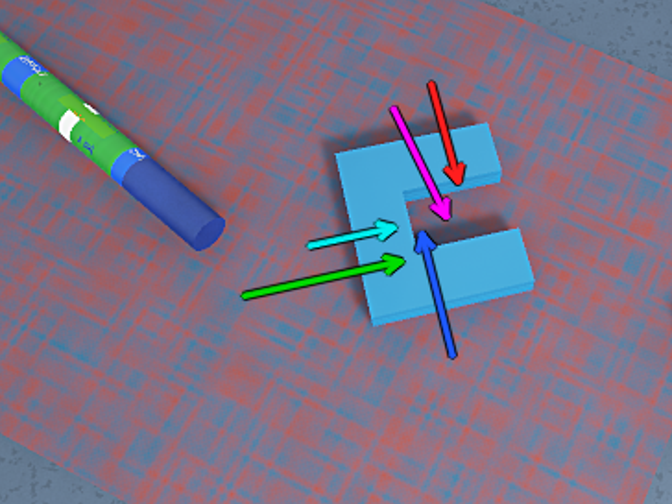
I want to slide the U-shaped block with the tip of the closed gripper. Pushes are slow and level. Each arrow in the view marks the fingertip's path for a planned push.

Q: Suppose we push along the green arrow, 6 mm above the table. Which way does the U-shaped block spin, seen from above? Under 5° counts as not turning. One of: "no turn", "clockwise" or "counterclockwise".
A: counterclockwise

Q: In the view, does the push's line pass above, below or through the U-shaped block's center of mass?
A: Below it

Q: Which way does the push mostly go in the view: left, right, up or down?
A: right
